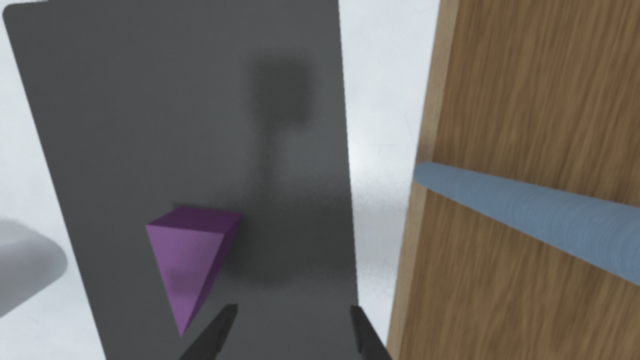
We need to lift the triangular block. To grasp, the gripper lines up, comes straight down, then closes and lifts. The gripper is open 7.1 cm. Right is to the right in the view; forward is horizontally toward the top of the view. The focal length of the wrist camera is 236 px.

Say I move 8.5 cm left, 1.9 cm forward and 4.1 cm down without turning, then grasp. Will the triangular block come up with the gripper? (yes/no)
yes

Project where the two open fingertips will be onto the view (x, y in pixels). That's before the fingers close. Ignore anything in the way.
(144, 250) and (235, 252)
